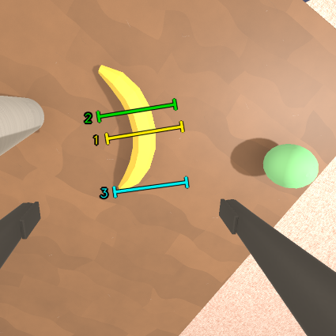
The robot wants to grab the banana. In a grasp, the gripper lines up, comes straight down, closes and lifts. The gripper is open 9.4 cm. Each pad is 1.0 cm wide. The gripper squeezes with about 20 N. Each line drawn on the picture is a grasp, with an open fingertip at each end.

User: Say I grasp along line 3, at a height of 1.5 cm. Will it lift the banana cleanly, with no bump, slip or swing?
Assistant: No
